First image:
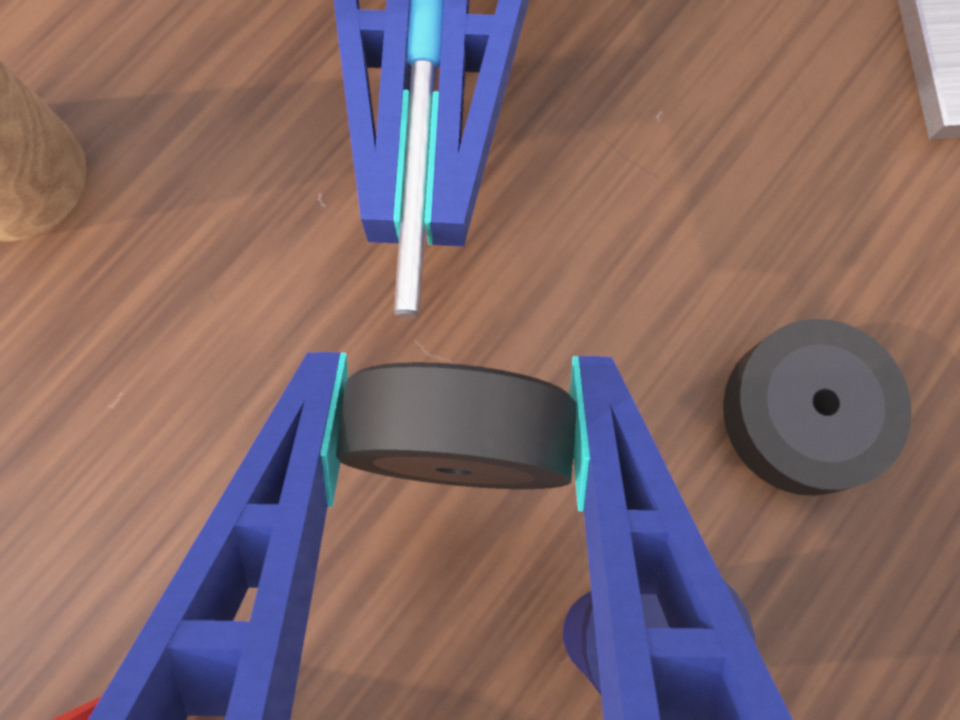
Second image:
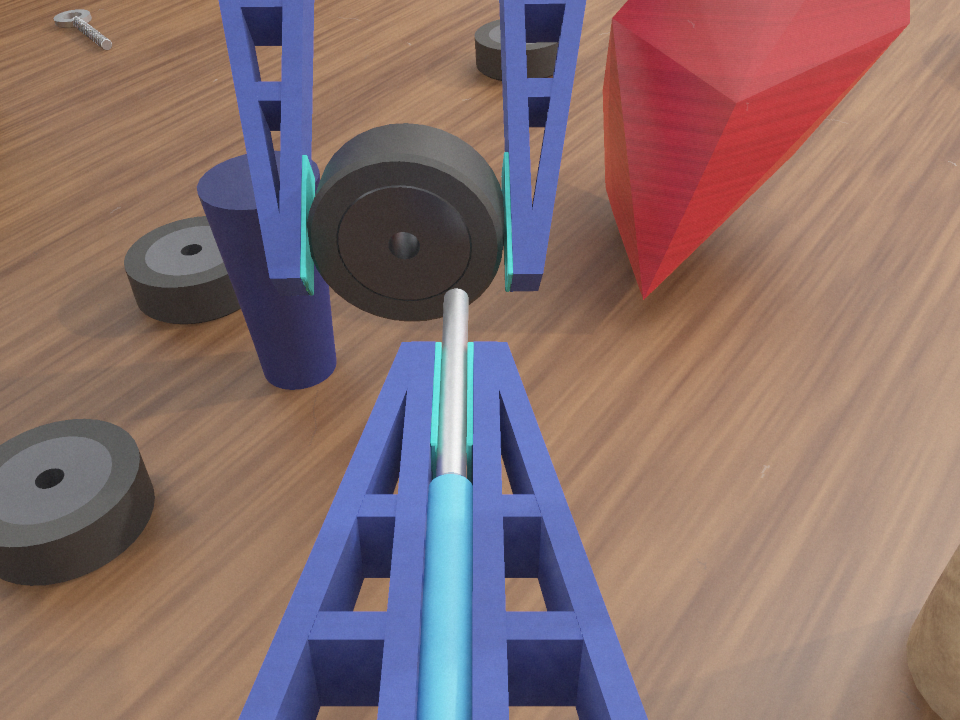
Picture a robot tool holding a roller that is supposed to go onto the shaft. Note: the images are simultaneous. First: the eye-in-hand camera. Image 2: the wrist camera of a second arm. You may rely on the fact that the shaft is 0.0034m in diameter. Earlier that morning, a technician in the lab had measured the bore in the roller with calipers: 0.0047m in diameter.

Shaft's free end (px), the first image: (406, 316)
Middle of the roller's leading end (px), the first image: (461, 390)
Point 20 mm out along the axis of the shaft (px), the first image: (396, 469)
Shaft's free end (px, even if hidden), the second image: (456, 296)
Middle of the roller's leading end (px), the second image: (404, 245)
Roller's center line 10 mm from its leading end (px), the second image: (410, 210)
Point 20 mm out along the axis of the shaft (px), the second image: (458, 223)
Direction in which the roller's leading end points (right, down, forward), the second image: [-0.05, 0.63, -0.77]
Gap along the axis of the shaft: 10.0 mm
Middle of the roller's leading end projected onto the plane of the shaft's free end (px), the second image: (400, 284)
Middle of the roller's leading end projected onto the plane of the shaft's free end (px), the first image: (466, 314)
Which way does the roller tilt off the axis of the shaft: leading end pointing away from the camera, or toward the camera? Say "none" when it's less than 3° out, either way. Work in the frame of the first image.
none
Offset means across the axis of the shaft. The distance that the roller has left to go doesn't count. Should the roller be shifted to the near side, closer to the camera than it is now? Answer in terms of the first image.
No
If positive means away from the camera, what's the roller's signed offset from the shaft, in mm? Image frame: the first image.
-2.6 mm
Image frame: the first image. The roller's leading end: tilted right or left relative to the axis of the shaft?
Right
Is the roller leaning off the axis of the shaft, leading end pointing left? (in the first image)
No
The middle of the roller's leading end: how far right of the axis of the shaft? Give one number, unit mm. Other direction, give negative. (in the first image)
7.6
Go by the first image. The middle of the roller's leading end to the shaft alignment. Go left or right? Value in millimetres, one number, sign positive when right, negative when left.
-7.6
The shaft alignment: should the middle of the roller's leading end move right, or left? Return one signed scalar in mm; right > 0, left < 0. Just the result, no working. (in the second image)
7.9
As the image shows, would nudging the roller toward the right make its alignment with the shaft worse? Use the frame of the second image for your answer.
No
